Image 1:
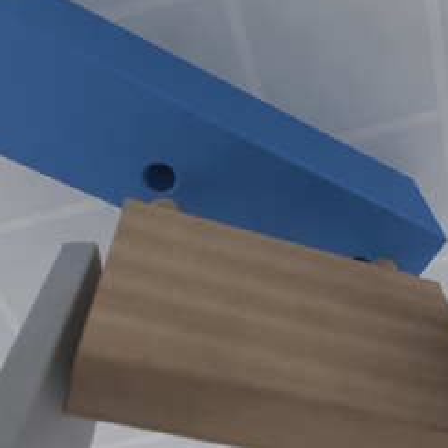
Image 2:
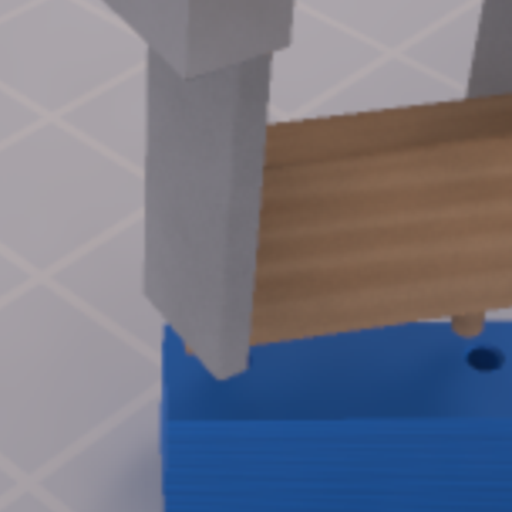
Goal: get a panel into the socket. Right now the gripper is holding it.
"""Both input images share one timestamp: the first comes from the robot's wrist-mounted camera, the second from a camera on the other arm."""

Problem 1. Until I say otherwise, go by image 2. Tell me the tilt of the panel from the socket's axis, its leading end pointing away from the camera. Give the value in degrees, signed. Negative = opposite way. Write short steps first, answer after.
Leading end at [344, 346]
30 mm back along its center line: [357, 213]
If it were straight, that would be at [362, 216]
The difference has a component of 2.1 px farther from the camera
At about 3.8 px/mm, that's 2.1 / 3.8 = 0.6 mm
Its rear end leans asin(0.6 / 30) = 1° that way, so its leading end points closer to the camera
=> -1
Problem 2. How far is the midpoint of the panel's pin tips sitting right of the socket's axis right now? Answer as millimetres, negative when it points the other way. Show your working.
Leading end at [344, 346], socket at [358, 358]
Gap along the axis ≈ 2.9 mm
Pushed straight in, it lands at [343, 358]
Its miss has a component of 15.0 px left
Scale that way ≈ 5.59 px/mm
Offset = 15.0 / 5.59 = 2.7 mm
=> -2.7
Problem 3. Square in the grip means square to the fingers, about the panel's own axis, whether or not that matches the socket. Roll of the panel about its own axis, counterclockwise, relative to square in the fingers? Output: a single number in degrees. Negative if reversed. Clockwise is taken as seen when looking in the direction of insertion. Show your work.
Across its leading end, its midline runs from [205, 367] to [481, 326]
Square in the fingers, that would run from [224, 399] to [457, 297]
So it's rolled about 19° clockwise
=> -19
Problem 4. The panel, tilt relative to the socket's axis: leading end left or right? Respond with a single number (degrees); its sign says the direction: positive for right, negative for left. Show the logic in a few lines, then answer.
Leading end at [344, 346]
30 mm back along its center line: [357, 213]
If it were straight, that would be at [362, 216]
The difference has a component of 6.0 px left
At about 6.06 px/mm, that's 6.0 / 6.06 = 1.0 mm
Its rear end leans asin(1.0 / 30) = 2° that way, so its leading end points right
=> 2
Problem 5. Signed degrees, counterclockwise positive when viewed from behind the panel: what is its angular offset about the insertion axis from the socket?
+10
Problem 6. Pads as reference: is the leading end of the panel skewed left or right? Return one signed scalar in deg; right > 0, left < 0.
1
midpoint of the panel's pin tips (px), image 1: [276, 240]
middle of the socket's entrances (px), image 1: [263, 227]
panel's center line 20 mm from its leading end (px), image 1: [283, 304]
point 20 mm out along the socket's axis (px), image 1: [267, 284]
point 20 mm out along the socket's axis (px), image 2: [370, 274]
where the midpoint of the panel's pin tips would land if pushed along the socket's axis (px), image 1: [276, 232]
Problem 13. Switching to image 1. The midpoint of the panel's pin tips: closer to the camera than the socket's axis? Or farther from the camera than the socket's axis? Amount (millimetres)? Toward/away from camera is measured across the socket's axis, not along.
1.5 mm farther
